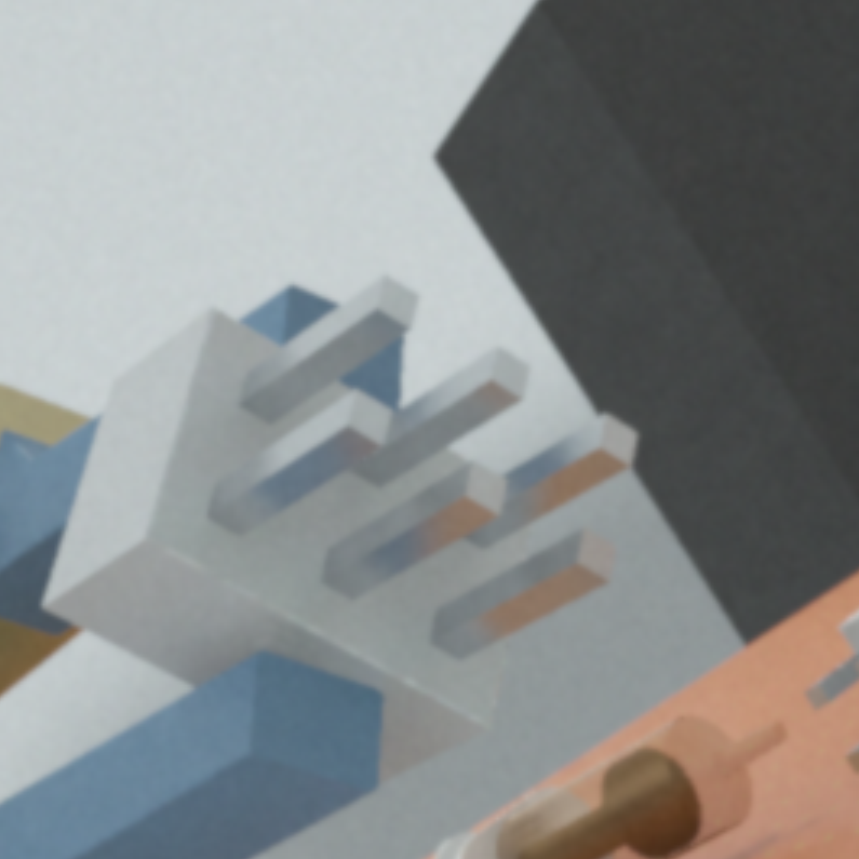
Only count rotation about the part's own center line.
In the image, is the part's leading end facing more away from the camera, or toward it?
toward
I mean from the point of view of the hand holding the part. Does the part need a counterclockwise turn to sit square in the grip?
no
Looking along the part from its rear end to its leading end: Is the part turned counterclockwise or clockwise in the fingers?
counterclockwise
